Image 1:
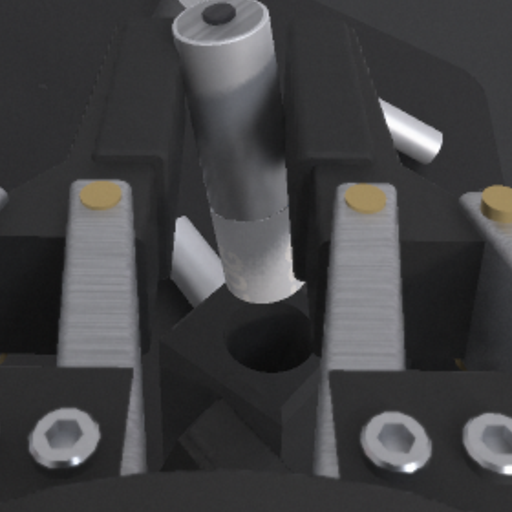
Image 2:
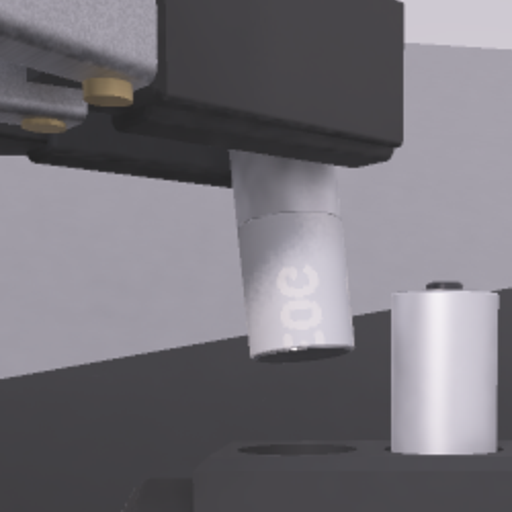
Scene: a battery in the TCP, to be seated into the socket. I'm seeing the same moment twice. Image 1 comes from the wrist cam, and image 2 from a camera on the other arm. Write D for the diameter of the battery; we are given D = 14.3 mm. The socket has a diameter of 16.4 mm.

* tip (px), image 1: (266, 273)
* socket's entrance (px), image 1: (269, 335)
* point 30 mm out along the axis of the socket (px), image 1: (275, 200)
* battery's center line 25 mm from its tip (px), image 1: (245, 156)
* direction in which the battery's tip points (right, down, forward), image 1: [0.15, 0.87, 0.47]
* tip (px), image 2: (303, 355)
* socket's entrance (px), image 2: (297, 449)
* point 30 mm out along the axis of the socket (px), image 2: (294, 223)
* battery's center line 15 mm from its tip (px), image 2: (291, 246)
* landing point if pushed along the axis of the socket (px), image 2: (304, 448)
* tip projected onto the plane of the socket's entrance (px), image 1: (264, 327)
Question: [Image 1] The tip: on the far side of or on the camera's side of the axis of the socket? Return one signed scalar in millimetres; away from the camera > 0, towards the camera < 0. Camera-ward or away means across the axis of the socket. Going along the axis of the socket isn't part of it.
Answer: 2
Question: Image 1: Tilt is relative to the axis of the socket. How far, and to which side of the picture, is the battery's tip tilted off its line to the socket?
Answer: 9° to the right
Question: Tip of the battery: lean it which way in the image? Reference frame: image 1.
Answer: Left
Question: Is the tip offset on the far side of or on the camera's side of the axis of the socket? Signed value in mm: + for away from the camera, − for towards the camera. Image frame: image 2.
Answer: 2
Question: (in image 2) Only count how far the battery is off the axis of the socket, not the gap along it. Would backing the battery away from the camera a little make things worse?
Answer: Yes
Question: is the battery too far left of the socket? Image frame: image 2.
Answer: no
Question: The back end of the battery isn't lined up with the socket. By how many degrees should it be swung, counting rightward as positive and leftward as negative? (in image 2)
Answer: +5°
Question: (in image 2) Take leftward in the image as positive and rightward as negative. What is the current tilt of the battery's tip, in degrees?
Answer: -5°
